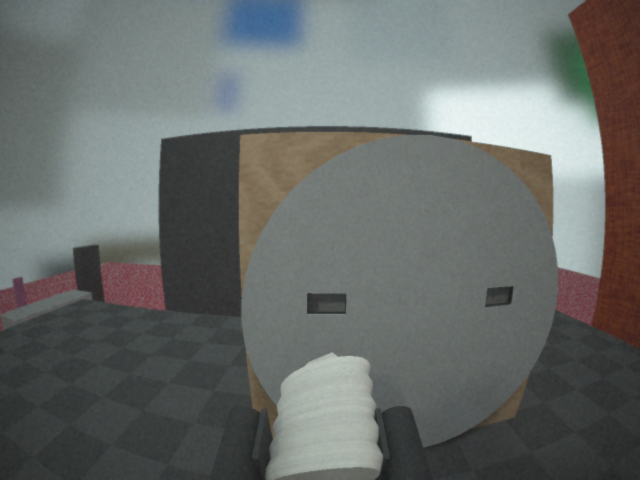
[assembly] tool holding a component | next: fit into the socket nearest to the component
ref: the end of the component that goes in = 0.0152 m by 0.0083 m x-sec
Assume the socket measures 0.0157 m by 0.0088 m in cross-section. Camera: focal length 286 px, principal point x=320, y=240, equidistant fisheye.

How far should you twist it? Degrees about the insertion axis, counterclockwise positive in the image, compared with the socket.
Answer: -31
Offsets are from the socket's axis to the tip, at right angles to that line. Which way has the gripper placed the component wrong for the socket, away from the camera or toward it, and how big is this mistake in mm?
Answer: Away from the camera, 13.7 mm.
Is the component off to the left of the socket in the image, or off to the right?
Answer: It's off to the left.
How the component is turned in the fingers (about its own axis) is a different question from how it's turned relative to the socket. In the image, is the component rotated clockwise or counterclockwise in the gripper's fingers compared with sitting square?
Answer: counterclockwise
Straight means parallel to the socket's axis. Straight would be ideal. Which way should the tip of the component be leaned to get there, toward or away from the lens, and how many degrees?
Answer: Away from the lens, 14°
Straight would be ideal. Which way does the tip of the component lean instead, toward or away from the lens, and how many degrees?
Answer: Toward the lens, 14°
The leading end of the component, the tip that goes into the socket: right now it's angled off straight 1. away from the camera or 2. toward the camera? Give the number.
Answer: 2
